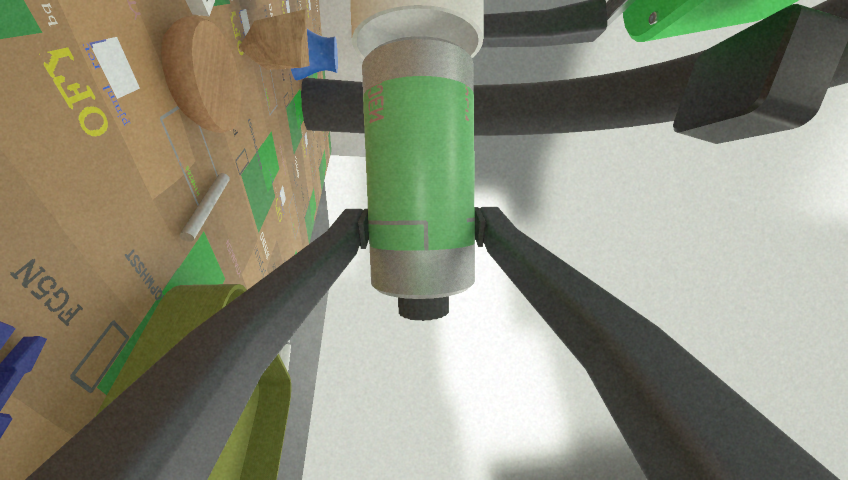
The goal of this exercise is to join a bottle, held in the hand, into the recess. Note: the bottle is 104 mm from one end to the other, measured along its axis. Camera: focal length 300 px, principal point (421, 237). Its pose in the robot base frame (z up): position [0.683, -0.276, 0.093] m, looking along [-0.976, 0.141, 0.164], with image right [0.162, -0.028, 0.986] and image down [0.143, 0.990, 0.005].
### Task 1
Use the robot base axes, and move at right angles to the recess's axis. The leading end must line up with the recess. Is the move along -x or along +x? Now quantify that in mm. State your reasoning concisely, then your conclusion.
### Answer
Move right ≈ 0.1 mm, along [0.16, -0.04, 0.99]
Move to the far side ≈ 4.8 mm, along [-0.99, 0.02, 0.16]
x: 0.1 × 0.16 + 4.8 × -0.99 = -4.7 mm
Final answer: 4.7 mm -x
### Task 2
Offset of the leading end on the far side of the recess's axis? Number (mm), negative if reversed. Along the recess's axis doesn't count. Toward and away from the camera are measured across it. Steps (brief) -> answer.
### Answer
Leading end at (417, 64), recess at (417, 46)
Gap along the axis ≈ 9.2 mm
Pushed straight in, it lands at (417, 40)
Its miss has a component of 6.1 px to the near side
Scale that way ≈ 1.26 px/mm
Offset = 6.1 / 1.26 = 4.8 mm
Final answer: -4.8
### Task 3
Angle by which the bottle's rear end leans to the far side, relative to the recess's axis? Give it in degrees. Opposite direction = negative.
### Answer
-1
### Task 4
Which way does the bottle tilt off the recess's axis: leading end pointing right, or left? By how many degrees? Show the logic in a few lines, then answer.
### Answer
Leading end at (417, 64)
50 mm back along its center line: (420, 188)
If it were straight, that would be at (419, 188)
The difference has a component of 1.2 px right
At about 2.34 px/mm, that's 1.2 / 2.34 = 0.5 mm
Its rear end leans asin(0.5 / 50) = 1° that way, so its leading end points left
Final answer: 1 deg left
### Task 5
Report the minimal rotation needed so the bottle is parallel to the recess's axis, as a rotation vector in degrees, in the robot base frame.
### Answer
[0, 0, 1]
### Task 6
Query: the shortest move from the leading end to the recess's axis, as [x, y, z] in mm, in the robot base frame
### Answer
[-4.7, 0.1, 0.9]
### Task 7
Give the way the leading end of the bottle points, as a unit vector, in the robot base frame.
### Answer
[-0.05, -1.00, -0.05]
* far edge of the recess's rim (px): (418, 72)
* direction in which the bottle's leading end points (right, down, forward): [-0.03, -0.99, -0.10]
